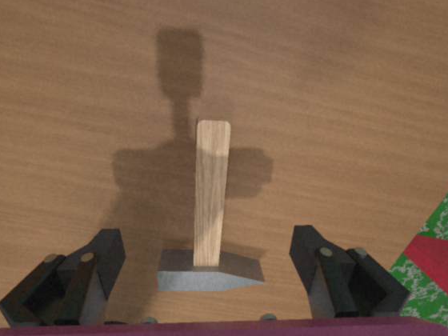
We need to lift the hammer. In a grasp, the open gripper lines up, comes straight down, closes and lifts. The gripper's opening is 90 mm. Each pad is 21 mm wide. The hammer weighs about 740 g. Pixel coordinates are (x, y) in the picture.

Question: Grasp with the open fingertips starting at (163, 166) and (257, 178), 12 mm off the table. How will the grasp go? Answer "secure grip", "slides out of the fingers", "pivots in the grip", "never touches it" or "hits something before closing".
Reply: pivots in the grip
